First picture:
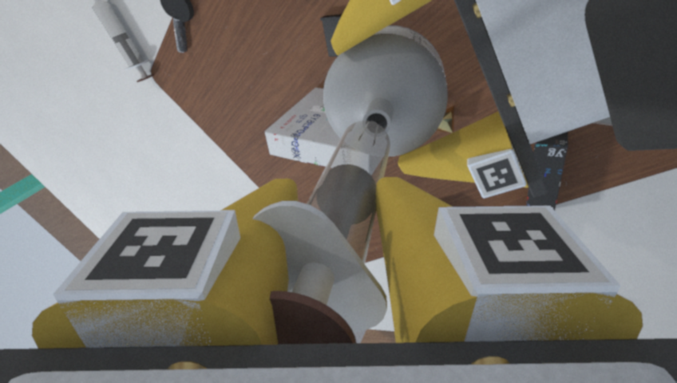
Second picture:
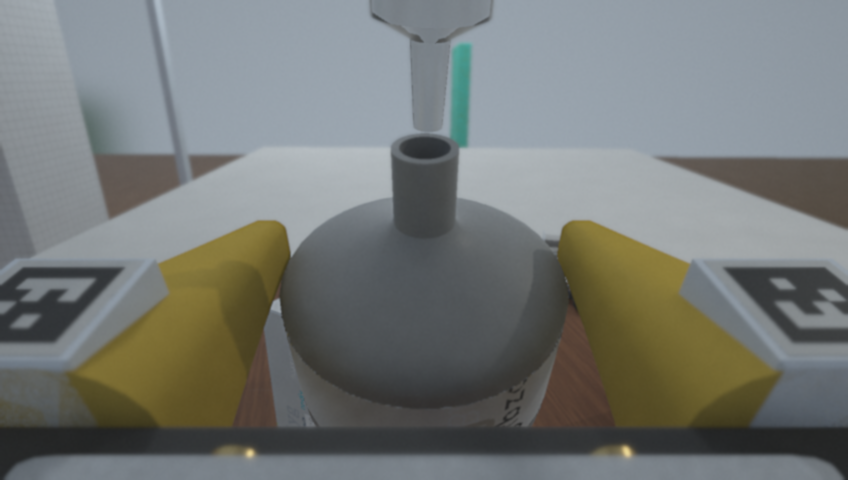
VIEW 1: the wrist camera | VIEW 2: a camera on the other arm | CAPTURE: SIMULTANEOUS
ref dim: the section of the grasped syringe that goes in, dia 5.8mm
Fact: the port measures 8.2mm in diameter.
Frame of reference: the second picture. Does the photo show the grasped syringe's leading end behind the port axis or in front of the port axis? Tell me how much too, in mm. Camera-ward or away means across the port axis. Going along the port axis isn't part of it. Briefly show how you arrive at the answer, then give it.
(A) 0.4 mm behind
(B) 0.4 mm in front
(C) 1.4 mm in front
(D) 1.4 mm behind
The second picture: tip at [427, 126], port at [424, 147]
The first picture: tip at [371, 126], port at [376, 123]
Let g be the gap along the axis, d the offset away from the second picture's camera, and s the offset to the right in the second picture
s ≈ 0.4 mm
In the second picture it looks 3.2 mm out along the axis: 0.9 g + 0.43 d = 3.2
In the first picture it looks -1.3 mm across the axis (right is positive): -0.73 d - 0.69 s = -1.3
Solving: g = 2.9 mm, d = 1.4 mm
Answer: D
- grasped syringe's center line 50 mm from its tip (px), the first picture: [346, 197]
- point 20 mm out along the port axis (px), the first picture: [369, 145]
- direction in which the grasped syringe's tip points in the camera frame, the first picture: [0.21, -0.51, 0.83]
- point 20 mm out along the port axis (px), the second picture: [425, 6]
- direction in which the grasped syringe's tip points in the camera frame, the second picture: [-0.02, 0.80, 0.60]
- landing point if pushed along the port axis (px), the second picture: [427, 143]
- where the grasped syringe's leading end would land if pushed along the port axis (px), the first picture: [372, 124]
